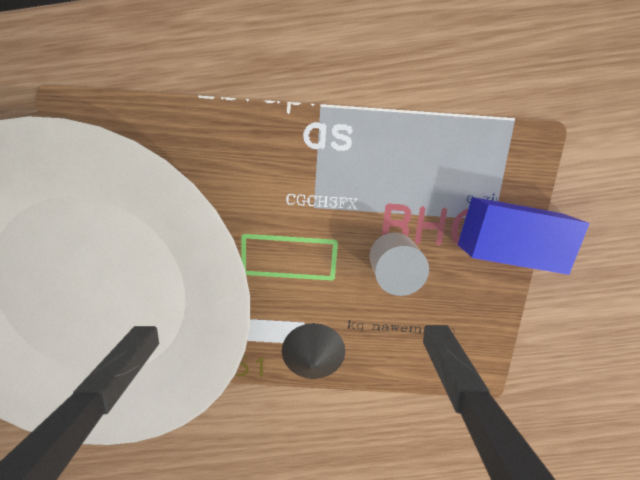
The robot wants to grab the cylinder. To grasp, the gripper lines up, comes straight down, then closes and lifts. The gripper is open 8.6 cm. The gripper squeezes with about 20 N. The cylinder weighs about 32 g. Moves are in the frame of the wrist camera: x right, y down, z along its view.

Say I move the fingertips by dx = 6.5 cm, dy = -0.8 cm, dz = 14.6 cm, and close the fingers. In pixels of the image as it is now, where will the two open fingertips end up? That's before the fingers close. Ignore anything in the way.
[338, 272] and [459, 271]

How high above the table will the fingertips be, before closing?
2.9 cm

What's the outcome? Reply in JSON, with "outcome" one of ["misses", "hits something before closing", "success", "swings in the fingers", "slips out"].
{"outcome": "success"}

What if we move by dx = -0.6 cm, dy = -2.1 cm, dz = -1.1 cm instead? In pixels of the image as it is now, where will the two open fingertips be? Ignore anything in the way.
[123, 275] and [412, 274]
